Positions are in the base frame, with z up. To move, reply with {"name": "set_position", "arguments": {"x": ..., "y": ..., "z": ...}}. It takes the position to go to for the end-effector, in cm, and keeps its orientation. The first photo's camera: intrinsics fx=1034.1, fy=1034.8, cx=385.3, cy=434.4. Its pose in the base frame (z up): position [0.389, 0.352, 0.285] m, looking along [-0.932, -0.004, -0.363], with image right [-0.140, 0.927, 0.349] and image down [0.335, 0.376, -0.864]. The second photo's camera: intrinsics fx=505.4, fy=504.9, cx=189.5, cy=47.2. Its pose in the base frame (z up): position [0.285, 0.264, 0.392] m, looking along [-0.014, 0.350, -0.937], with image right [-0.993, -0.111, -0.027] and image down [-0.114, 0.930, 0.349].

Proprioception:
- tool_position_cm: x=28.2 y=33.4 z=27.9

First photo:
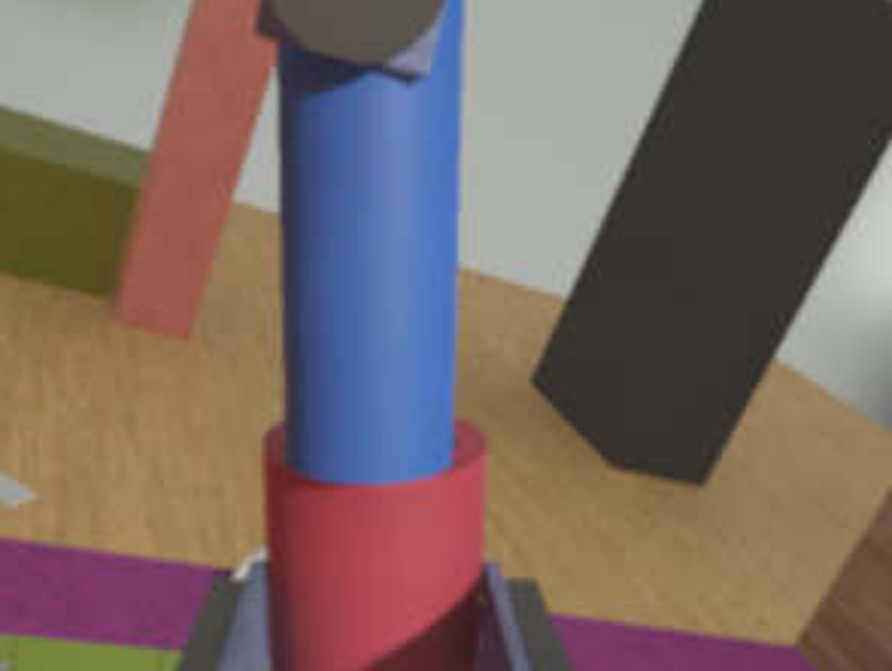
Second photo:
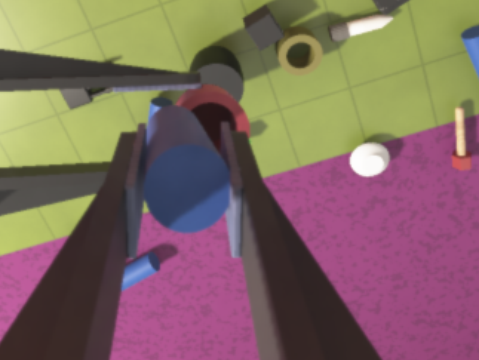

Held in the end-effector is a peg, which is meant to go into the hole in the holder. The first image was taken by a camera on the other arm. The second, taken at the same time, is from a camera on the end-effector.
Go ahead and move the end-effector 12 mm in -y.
{"name": "set_position", "arguments": {"x": 28.2, "y": 32.2, "z": 27.9}}

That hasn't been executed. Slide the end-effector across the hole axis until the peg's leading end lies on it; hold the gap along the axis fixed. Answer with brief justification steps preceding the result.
Now at x=28.2 y=33.4 z=27.9
Move by x=-1.3 y=-0.1 z=0.0
x: 28.2 - 1.3 = 26.9
y: 33.4 - 0.1 = 33.3
z: 27.9 + 0.0 = 27.9
So: {"name": "set_position", "arguments": {"x": 26.9, "y": 33.3, "z": 27.9}}
